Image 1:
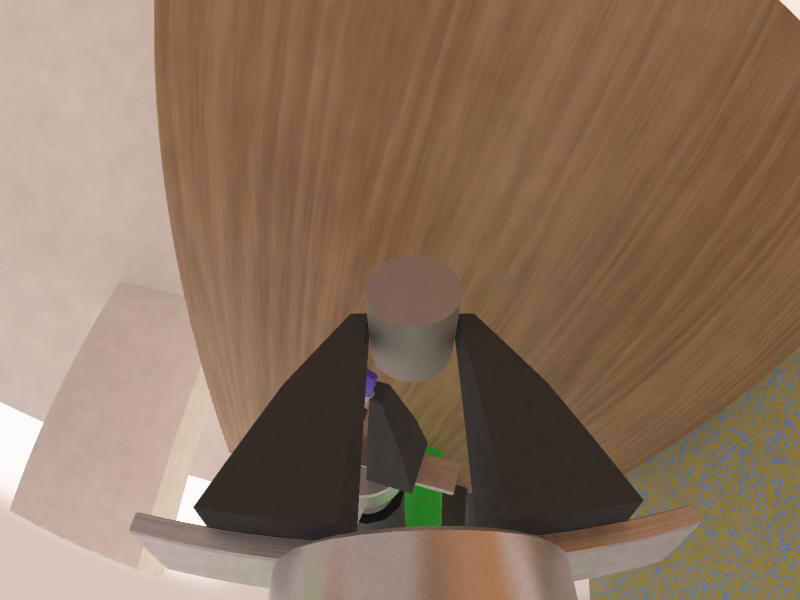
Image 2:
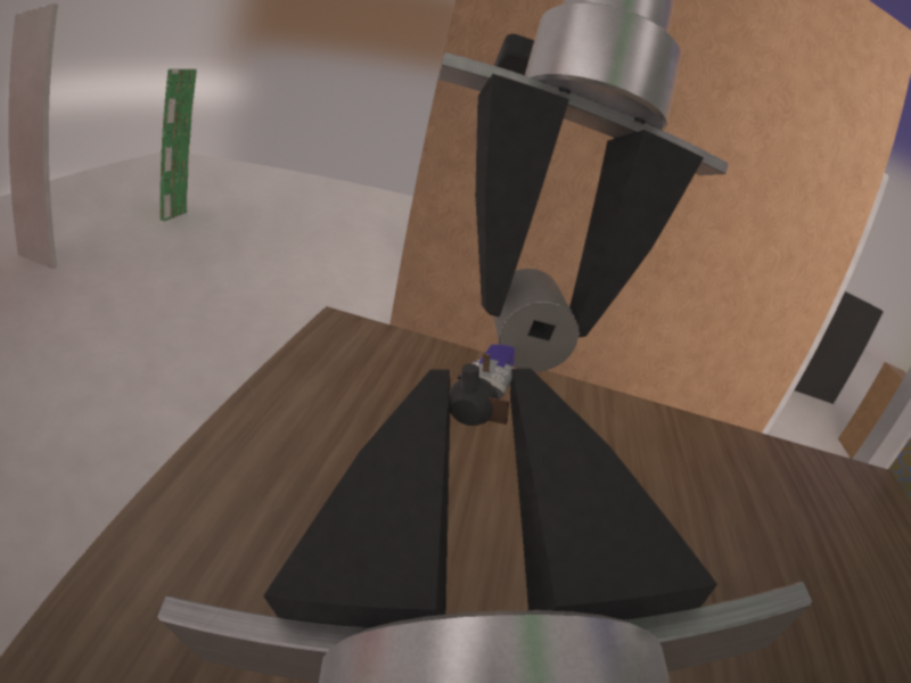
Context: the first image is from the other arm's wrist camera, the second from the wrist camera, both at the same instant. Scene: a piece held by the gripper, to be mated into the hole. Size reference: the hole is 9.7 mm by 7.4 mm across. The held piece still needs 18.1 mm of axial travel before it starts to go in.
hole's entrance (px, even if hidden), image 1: x=410, y=354
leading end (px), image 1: x=370, y=374
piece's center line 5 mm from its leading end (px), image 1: x=366, y=378
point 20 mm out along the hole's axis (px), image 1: x=409, y=380
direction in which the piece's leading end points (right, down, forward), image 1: [0.39, -0.58, -0.72]
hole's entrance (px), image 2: x=541, y=330
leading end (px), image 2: x=505, y=349
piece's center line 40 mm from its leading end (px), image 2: x=467, y=410
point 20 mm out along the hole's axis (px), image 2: x=551, y=357
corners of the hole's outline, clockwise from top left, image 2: x=533, y=319, x=556, y=325, x=549, y=341, x=527, y=335
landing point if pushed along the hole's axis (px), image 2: x=500, y=324
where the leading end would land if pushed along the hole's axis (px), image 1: x=367, y=350

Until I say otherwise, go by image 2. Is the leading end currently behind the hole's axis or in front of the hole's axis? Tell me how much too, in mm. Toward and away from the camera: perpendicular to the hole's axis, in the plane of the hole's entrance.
in front, 7.9 mm

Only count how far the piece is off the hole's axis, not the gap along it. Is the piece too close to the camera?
Yes.

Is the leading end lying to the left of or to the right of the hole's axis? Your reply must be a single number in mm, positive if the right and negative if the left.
-15.0

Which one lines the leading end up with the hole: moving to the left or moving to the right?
right

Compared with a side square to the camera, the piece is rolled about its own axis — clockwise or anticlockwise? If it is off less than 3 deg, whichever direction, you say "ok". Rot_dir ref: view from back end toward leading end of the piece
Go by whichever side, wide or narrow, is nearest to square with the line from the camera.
anticlockwise

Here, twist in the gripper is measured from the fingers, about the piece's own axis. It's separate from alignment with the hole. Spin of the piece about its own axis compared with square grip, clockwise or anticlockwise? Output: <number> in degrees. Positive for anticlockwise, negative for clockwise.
-1

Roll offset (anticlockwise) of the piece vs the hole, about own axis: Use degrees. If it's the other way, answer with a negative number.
17

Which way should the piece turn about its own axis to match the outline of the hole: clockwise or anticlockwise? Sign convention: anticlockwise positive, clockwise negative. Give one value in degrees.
-17

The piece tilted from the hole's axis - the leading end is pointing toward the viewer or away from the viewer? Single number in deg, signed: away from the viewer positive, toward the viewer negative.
11

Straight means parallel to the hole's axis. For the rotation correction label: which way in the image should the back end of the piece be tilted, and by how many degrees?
Right, 20°

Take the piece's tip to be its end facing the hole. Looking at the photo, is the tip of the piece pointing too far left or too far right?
It's pointing too far right.
